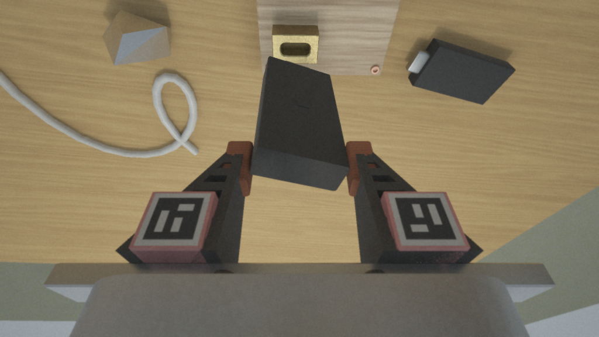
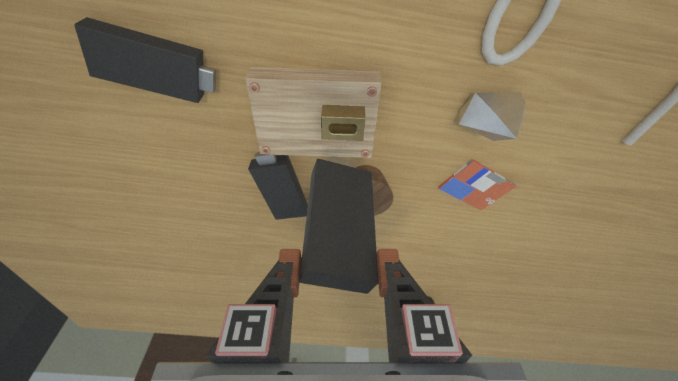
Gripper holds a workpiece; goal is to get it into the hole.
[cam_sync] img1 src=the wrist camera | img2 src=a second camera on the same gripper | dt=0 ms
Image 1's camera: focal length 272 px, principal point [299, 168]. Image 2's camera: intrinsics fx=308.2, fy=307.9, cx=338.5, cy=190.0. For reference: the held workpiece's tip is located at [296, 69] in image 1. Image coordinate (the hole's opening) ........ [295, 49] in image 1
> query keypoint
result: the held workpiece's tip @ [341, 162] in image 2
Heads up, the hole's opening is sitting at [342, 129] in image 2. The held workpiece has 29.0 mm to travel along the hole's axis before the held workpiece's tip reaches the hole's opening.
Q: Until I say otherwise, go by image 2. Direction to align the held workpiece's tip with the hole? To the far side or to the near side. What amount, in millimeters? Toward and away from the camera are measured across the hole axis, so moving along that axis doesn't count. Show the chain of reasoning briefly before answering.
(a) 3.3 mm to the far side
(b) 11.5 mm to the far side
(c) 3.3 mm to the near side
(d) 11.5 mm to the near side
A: Image 2: tip at [341, 162], hole at [342, 129]
Image 1: tip at [296, 69], hole at [295, 49]
Let g be the gap along the axis, d the offset away from image 2's camera, and s the offset to the right in image 2
s ≈ -0.2 mm
In image 2 it looks 19.2 mm out along the axis: 0.57 g + 0.82 d = 19.2
In image 1 it looks 9.5 mm out along the axis: 0.43 g - 0.9 d - 0.02 s = 9.5
Solving: g = 29.0 mm, d = 3.3 mm
=> c

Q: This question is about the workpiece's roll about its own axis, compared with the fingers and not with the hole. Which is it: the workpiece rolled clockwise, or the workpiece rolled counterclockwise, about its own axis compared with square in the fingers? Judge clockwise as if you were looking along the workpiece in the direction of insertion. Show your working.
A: Across its tip, its midline runs from [329, 158] to [354, 165]
Square in the fingers, that would run from [328, 161] to [355, 162]
So it's rolled about 18° clockwise
=> clockwise

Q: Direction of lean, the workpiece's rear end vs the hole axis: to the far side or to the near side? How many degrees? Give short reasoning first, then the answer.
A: If it were straight, the workpiece would be seen about 41° from end-on
It's seen about 44° from end-on
Its rear end leans 44 - 41 = 3° to the far side, so its tip points to the near side
=> 3 degrees to the far side

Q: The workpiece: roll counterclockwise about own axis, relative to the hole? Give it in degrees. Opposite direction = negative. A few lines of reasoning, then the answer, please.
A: Across its tip, its midline runs from [329, 158] to [354, 165]
Matched to the hole, that would run from [328, 161] to [355, 162]
So it's rolled about 17° clockwise
=> -17

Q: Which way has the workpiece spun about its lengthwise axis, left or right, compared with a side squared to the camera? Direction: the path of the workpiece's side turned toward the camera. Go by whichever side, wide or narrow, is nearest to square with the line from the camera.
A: right
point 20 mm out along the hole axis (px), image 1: [295, 66]
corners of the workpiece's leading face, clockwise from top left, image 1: [283, 59], [311, 68], [308, 78], [280, 69]
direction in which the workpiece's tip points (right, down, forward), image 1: [-0.03, -0.72, 0.70]
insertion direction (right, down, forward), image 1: [-0.02, -0.76, 0.65]
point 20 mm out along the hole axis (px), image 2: [342, 148]
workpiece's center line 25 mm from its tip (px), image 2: [340, 194]
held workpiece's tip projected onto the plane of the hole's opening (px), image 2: [342, 133]
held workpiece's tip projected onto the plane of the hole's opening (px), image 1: [295, 44]
